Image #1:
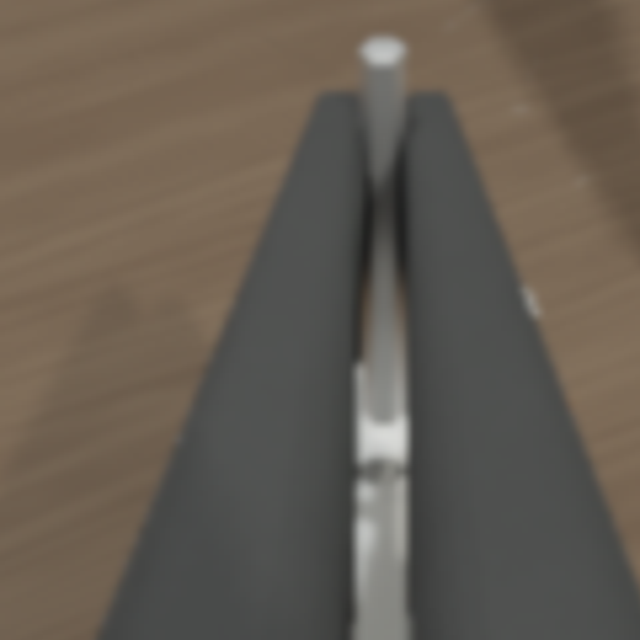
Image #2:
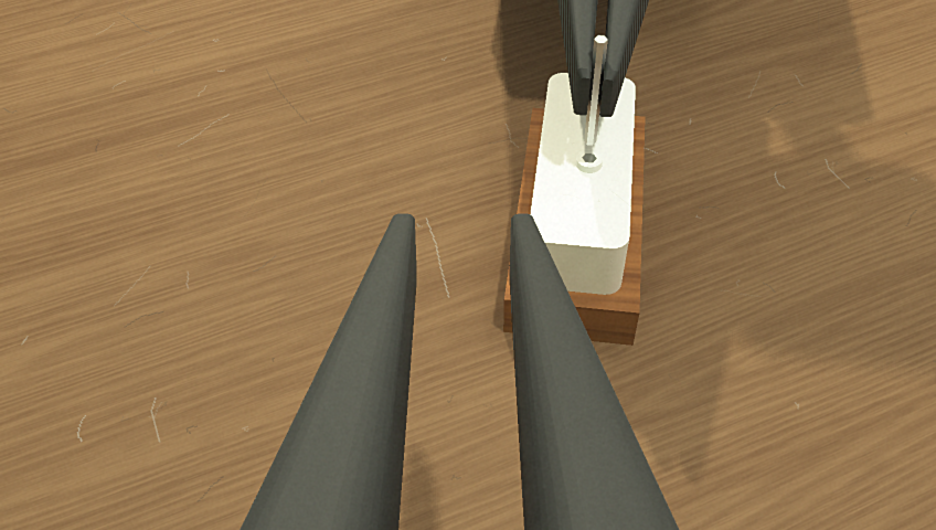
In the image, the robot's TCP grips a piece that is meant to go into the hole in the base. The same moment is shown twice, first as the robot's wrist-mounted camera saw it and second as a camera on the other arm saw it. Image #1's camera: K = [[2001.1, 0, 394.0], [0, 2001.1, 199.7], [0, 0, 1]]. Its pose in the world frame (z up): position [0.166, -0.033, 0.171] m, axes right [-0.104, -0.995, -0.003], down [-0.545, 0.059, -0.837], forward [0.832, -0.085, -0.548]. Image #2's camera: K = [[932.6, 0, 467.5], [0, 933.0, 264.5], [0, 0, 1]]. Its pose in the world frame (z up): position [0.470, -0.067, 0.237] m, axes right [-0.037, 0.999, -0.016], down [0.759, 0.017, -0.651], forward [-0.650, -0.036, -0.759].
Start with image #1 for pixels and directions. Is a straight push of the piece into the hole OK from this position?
Yes. It's lined up and straight, so slide it straight in.
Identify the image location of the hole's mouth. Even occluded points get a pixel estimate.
(380, 471)
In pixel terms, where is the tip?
(384, 416)
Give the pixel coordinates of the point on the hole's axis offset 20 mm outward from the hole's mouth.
(378, 263)
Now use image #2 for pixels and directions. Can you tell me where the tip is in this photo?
(590, 142)
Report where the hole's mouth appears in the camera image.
(589, 158)
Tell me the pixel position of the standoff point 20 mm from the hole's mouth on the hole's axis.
(596, 99)
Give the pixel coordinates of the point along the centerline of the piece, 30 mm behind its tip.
(600, 47)
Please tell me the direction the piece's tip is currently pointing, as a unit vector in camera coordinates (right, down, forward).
[0.02, 0.65, 0.76]
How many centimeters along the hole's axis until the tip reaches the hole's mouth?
0.56 cm
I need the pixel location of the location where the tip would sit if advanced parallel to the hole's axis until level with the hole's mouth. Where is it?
(588, 157)
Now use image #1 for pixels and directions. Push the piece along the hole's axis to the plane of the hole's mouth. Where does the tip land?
(384, 471)
